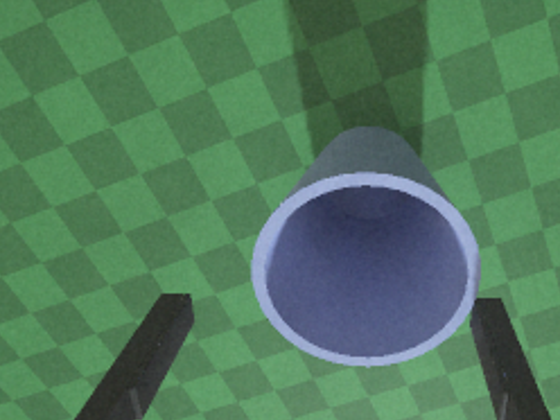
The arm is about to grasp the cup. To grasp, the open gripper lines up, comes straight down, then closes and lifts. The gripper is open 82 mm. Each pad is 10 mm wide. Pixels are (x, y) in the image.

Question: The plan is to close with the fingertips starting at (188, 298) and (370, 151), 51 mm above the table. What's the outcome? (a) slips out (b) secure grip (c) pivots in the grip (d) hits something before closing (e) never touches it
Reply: d
